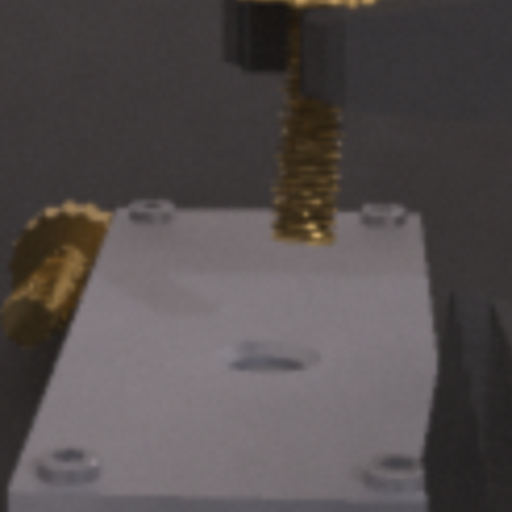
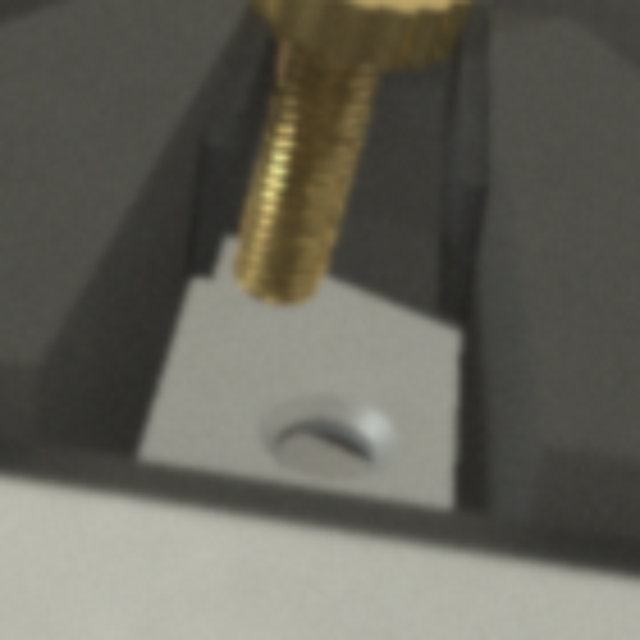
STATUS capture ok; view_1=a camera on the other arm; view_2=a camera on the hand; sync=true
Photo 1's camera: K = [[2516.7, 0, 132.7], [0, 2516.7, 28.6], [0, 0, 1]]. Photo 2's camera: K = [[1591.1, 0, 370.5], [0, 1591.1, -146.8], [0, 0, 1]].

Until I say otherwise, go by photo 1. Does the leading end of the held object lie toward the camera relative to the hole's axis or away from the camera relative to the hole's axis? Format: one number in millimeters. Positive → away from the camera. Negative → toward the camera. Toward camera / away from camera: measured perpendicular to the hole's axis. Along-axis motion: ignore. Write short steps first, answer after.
Photo 1: lower end at (302, 241), hole at (267, 356)
Photo 2: lower end at (275, 279), hole at (328, 435)
Let g be the gap along the axis, d the offset away from photo 1's camera, and s the offset to the right in photo 1
s ≈ 4.0 mm
In photo 1 it looks 13.1 mm out along the axis: 0.96 g + 0.29 d = 13.1
In photo 2 it looks -6.6 mm across the axis (right is positive): 0.91 d - 0.42 s = -6.6
Solving: g = 15.3 mm, d = -5.4 mm
Final answer: -5.4
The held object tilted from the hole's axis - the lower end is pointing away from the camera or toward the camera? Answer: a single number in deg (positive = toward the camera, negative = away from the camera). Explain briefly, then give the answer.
If it were straight, the held object would be seen about 76° from end-on
It's seen about 85° from end-on
Its tail end leans 85 - 76 = 9° away from the camera, so its lower end points toward the camera
Final answer: 9
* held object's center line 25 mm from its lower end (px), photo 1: (317, 22)
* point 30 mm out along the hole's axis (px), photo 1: (268, 105)
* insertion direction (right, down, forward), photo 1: [0.00, 0.99, 0.16]
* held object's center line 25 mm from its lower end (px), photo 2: (341, 32)
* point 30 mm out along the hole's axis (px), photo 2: (373, 129)
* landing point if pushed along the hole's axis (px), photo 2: (254, 433)
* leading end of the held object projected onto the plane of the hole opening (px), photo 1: (301, 370)
